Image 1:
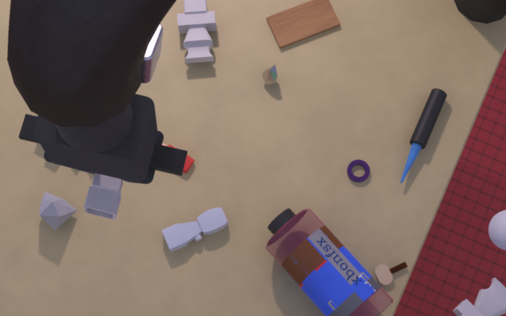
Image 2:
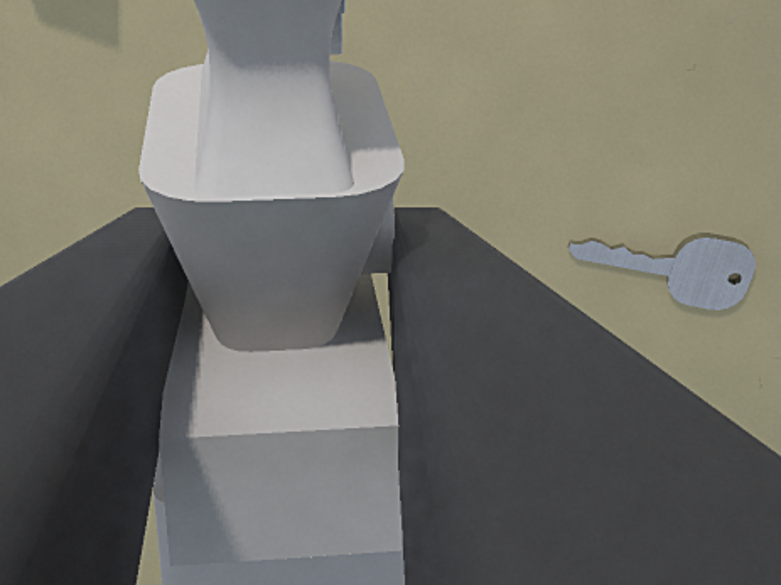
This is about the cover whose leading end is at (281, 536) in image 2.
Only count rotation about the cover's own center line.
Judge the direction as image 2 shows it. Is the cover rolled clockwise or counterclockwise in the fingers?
counterclockwise

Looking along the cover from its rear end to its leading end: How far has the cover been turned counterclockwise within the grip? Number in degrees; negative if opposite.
+5
